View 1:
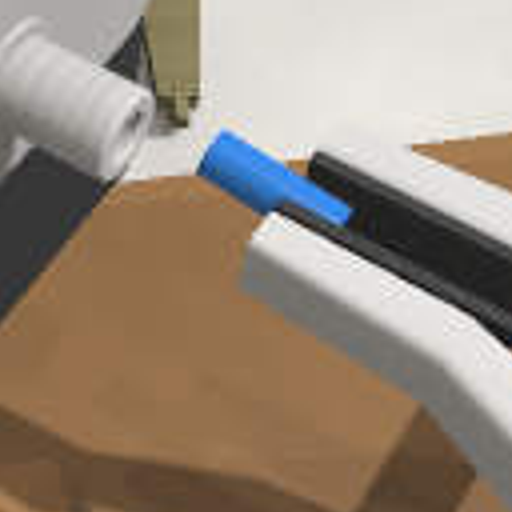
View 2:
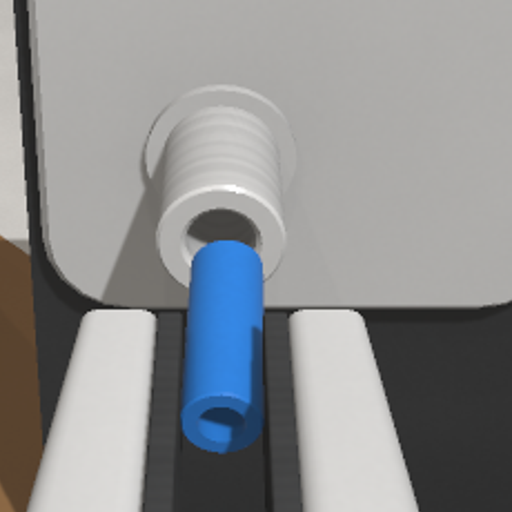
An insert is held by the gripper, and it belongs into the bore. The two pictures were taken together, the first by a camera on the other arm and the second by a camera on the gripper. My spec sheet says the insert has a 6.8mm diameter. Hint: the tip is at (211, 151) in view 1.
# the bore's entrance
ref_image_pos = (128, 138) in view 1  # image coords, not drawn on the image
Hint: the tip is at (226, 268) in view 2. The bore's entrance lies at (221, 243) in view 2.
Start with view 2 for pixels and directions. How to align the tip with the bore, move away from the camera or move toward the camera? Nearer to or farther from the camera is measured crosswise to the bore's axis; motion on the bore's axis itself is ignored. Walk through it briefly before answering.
View 2: tip at (226, 268), bore at (221, 243)
View 1: tip at (211, 151), bore at (128, 138)
Let g be the gap along the axis, d the offset away from view 2's camera, and s the offset to the right in view 2
s ≈ 0.6 mm
In view 2 it looks 2.3 mm out along the axis: 0.54 g + 0.84 d = 2.3
In view 1 it looks 10.1 mm out along the axis: 0.96 g + 0.24 d + 0.17 s = 10.1
Solving: g = 11.6 mm, d = -4.7 mm
=> away
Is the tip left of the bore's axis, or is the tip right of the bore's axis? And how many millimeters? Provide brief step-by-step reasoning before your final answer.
Tip at (226, 268), bore at (221, 243)
Gap along the axis ≈ 11.7 mm
Pushed straight in, it lands at (226, 202)
Its miss has a component of 5.7 px right
Scale that way ≈ 9.73 px/mm
Offset = 5.7 / 9.73 = 0.6 mm
=> right, 0.6 mm
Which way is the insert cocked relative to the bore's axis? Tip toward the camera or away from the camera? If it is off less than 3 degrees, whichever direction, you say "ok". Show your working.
Tip at (226, 268)
10 mm back along its center line: (224, 345)
If it were straight, that would be at (227, 335)
The difference has a component of 10.5 px away from the camera
At about 9.55 px/mm, that's 10.5 / 9.55 = 1.1 mm
Its rear end leans asin(1.1 / 10) = 6° that way, so its tip points toward the camera
=> toward
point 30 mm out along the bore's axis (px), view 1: (329, 243)
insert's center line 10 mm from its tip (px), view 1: (277, 193)
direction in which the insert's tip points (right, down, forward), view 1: [-0.80, -0.55, 0.26]
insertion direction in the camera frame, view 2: [0.00, -0.38, 0.93]
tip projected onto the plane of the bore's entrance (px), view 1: (133, 111)
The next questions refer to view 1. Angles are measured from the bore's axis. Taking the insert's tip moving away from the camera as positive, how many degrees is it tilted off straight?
-4°
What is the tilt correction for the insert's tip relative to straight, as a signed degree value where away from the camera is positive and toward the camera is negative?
+4°
